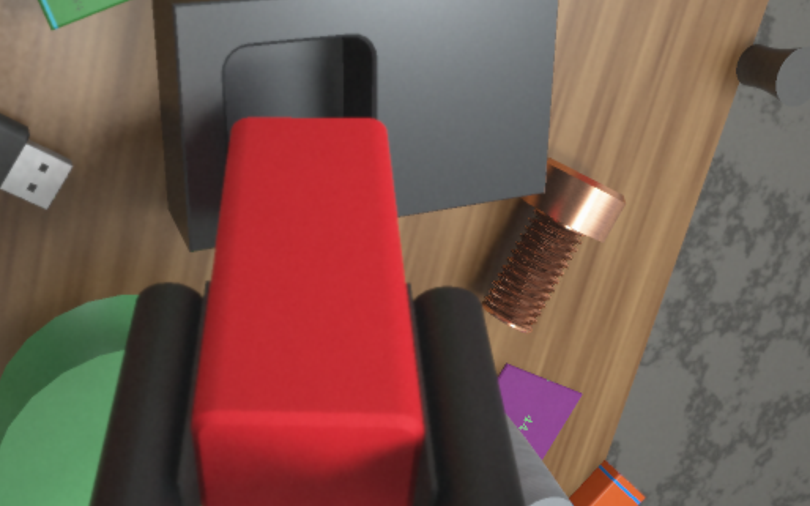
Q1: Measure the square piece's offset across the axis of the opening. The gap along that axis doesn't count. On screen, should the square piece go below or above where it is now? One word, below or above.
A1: above
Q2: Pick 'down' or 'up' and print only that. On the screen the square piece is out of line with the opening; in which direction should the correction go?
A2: up
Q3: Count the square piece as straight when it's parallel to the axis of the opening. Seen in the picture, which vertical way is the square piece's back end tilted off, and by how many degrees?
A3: Down, 19°
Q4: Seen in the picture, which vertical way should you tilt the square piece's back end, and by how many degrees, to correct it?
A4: Up, 19°
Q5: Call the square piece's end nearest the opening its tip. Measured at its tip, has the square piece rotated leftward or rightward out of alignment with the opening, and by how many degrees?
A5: Rightward, 19°
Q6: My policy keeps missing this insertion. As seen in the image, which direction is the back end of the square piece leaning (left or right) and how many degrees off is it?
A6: Left, 19 degrees
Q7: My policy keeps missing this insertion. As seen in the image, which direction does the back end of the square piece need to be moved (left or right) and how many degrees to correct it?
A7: Right, 19 degrees
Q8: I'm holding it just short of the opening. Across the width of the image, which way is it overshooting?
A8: To the left.
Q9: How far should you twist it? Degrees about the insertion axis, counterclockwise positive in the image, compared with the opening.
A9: -2
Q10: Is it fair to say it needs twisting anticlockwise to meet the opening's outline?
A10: No
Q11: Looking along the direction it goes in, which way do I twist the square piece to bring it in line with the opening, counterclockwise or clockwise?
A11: Twist it 2° clockwise.
